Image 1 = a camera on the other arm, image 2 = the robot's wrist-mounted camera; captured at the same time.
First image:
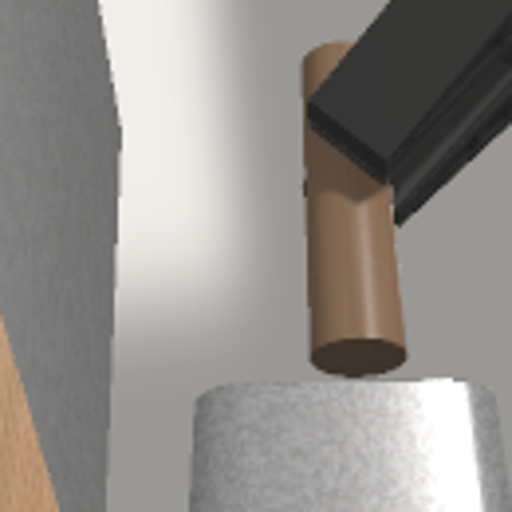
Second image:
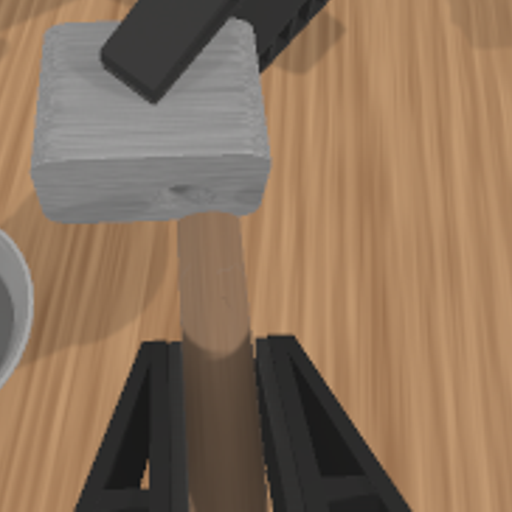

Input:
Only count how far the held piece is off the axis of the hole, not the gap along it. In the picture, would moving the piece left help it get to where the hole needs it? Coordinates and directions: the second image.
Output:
Yes
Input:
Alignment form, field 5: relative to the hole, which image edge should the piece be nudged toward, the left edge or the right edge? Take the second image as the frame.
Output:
Left edge
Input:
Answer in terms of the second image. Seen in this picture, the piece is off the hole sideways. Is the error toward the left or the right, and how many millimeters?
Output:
Toward the right, 3.5 mm
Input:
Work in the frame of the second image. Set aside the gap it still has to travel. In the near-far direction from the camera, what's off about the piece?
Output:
It's too near the camera.
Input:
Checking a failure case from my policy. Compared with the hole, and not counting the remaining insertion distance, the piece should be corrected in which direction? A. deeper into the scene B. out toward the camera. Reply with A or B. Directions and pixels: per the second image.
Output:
A
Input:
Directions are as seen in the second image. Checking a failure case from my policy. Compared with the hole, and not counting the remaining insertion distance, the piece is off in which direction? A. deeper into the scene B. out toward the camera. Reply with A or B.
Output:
B
